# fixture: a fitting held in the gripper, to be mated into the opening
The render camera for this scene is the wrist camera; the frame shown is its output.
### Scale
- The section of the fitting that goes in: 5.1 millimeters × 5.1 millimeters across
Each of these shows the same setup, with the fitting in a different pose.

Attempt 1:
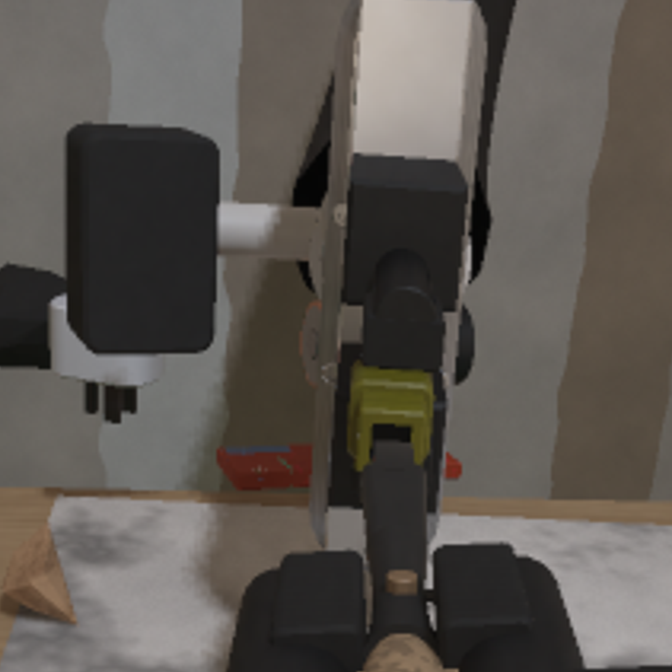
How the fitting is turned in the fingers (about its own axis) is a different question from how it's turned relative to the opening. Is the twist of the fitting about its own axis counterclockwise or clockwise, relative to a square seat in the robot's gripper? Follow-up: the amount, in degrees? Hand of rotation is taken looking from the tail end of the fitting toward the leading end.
5.8 degrees clockwise
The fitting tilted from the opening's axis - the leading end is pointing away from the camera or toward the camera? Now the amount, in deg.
0.2 degrees toward
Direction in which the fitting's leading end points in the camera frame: [0.01, -0.39, 0.92]
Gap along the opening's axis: 11.5 mm

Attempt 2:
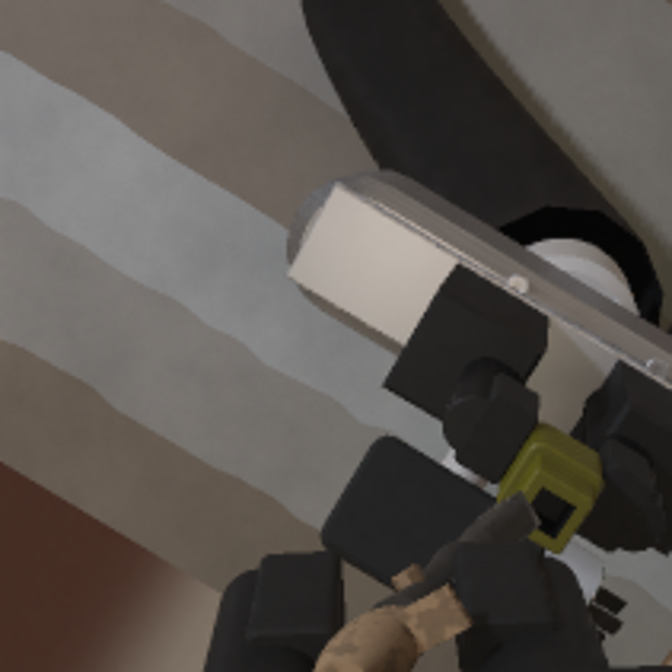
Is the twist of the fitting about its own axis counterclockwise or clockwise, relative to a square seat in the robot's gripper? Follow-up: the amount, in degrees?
29.7 degrees counterclockwise
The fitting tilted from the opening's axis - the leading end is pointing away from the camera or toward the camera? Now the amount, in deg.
4.8 degrees away
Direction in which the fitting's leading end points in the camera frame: [0.31, -0.22, 0.93]
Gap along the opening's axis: 8.5 mm

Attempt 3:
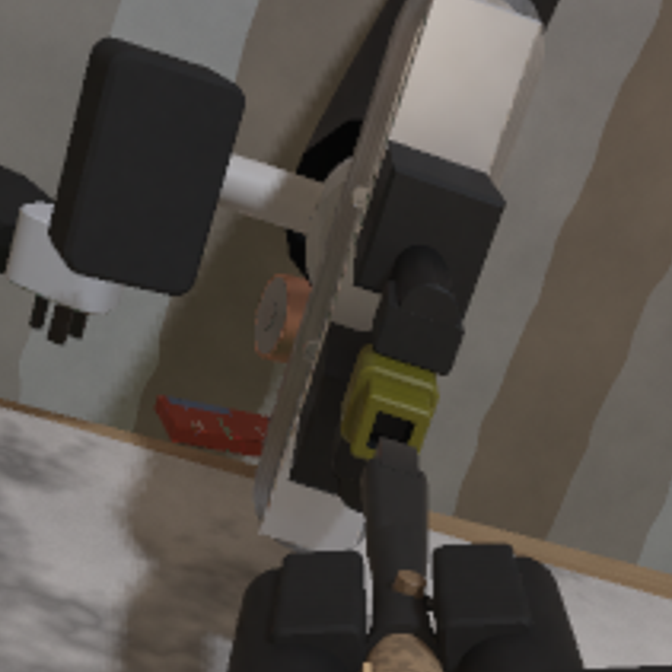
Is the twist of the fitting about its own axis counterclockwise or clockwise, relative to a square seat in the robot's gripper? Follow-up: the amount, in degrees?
21.6 degrees clockwise
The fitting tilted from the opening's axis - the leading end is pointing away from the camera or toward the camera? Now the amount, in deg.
0.0 degrees
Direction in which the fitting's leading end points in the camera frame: [0.01, -0.39, 0.92]
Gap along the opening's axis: 11.2 mm

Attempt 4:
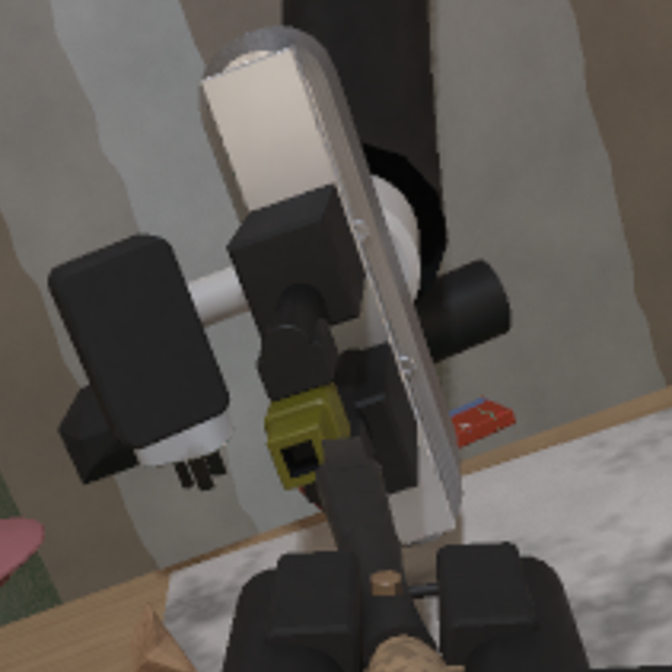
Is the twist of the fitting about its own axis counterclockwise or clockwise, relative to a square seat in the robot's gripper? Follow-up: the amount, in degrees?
0.0 degrees
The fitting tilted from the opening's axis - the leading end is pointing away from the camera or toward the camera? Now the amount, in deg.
1.9 degrees away
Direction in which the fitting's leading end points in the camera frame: [-0.11, -0.40, 0.91]
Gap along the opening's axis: 42.9 mm

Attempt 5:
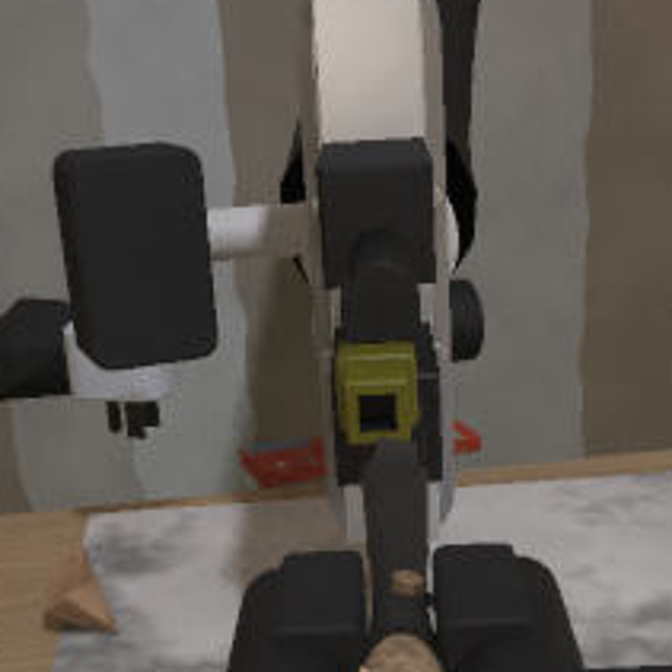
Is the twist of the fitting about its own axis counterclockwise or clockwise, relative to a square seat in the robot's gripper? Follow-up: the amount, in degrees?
14.6 degrees clockwise
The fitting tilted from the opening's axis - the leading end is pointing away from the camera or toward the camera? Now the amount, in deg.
0.4 degrees toward
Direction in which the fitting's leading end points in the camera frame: [0.01, -0.40, 0.92]
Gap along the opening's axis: 20.0 mm

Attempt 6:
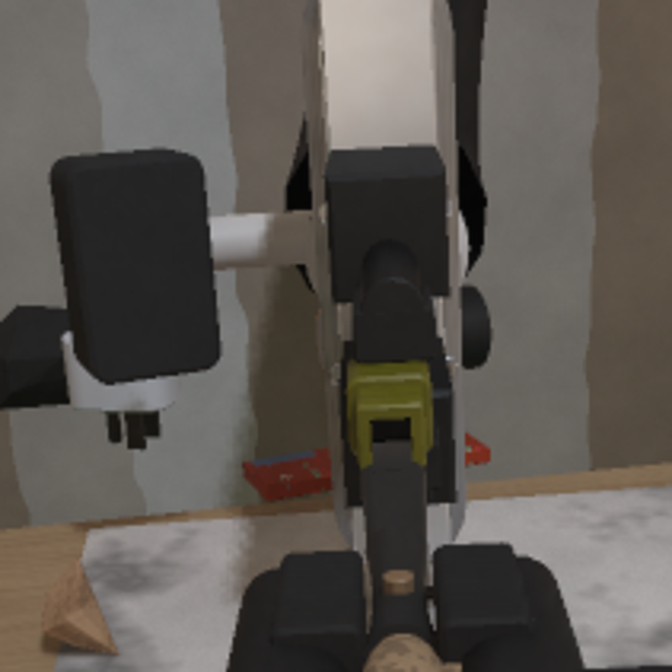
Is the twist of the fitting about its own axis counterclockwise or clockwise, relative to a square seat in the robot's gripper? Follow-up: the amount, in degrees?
0.0 degrees
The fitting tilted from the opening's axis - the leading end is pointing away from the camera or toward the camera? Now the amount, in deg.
0.0 degrees
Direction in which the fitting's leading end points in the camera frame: [0.01, -0.39, 0.92]
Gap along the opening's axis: 9.1 mm

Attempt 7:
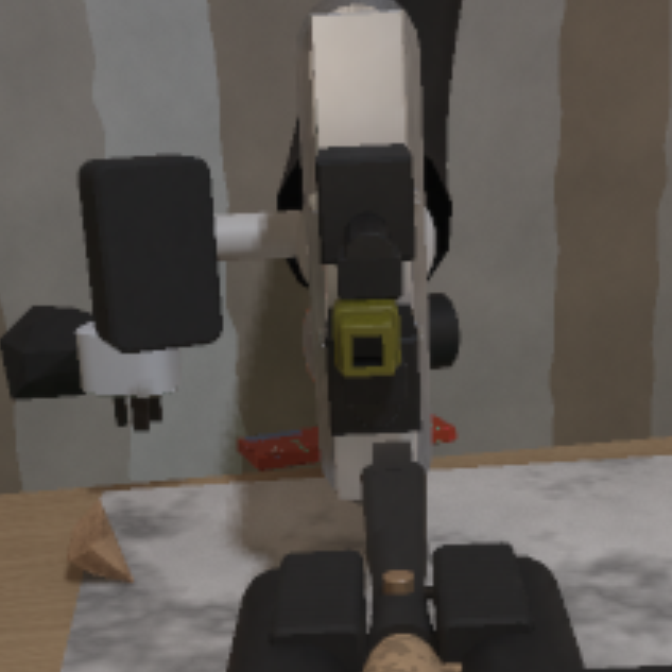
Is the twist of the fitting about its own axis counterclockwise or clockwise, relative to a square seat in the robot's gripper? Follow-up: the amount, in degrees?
0.0 degrees
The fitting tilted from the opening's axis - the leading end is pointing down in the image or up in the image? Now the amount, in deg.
2.1 degrees up
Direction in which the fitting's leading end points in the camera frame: [0.01, -0.39, 0.92]
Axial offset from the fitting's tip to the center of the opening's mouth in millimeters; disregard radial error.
Hard to tell when looking along the axis: about 46 to 70 mm. A look from the side would settle it.

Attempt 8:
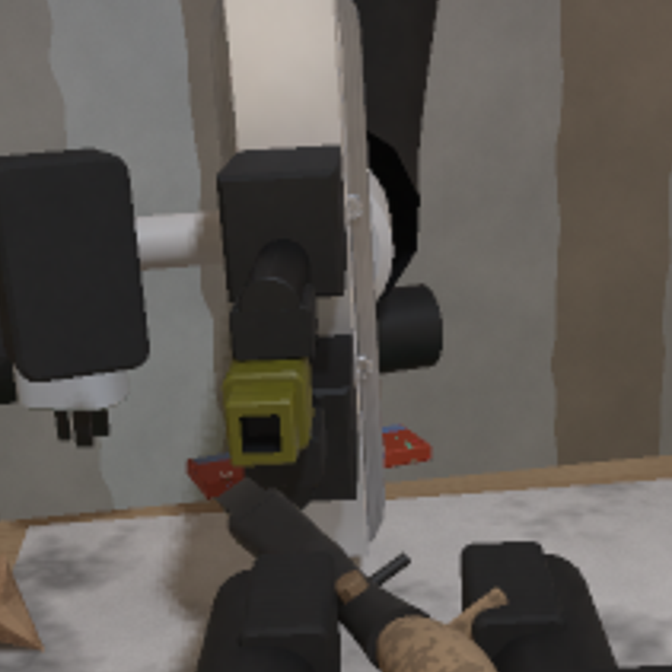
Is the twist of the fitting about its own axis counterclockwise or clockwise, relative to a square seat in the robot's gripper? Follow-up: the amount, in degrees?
27.8 degrees counterclockwise
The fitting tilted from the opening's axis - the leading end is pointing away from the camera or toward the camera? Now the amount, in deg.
11.9 degrees away
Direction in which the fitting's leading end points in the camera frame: [-0.35, -0.26, 0.90]
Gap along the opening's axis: 15.0 mm
